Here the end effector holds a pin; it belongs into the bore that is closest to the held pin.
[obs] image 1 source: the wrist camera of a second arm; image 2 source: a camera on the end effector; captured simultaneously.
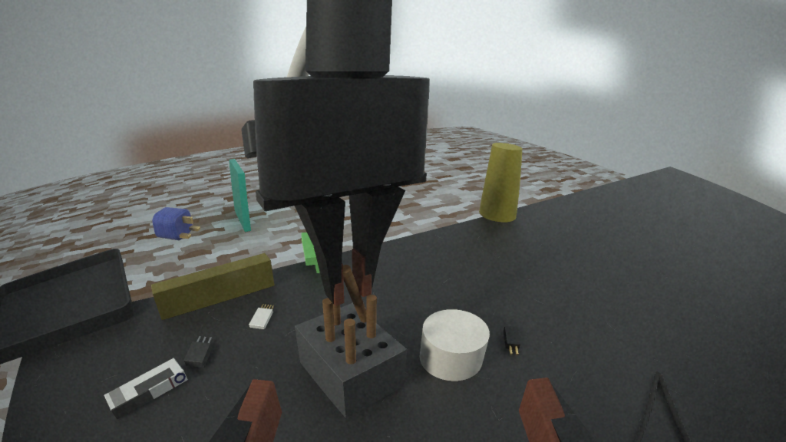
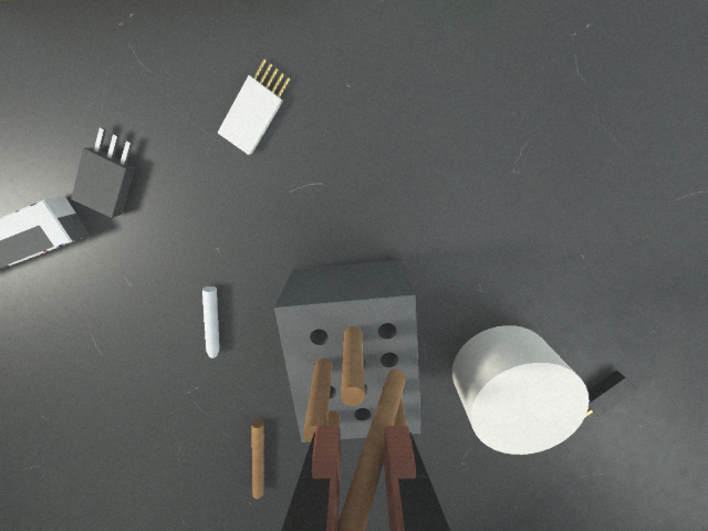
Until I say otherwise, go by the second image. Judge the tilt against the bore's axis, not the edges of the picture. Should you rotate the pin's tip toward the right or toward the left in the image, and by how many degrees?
Toward the left, 20°

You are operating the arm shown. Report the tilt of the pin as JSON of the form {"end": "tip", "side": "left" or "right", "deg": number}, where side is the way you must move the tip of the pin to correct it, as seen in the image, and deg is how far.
{"end": "tip", "side": "left", "deg": 20}

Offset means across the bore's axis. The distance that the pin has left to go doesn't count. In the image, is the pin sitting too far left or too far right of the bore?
Right

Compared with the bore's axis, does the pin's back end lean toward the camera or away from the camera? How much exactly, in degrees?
Away, 5°

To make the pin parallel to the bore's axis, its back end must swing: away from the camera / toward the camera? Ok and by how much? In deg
Toward, 5°

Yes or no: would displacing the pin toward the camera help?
Yes

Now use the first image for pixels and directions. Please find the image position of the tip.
x=364, y=318

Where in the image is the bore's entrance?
x=360, y=325

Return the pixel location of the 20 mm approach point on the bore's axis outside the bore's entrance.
x=360, y=302

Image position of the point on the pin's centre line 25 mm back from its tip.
x=356, y=297

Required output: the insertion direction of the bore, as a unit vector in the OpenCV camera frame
[-0.04, 0.91, 0.41]

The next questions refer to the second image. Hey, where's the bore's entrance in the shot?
x=389, y=360

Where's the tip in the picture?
x=397, y=376

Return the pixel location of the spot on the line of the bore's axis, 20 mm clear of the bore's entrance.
x=395, y=399

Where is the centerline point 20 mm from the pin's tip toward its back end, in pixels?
x=382, y=424

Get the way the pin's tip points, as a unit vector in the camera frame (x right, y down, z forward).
[0.33, -0.46, 0.82]

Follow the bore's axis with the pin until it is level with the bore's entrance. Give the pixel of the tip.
x=394, y=364

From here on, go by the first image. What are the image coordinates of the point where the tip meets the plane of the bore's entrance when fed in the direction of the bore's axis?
x=364, y=326
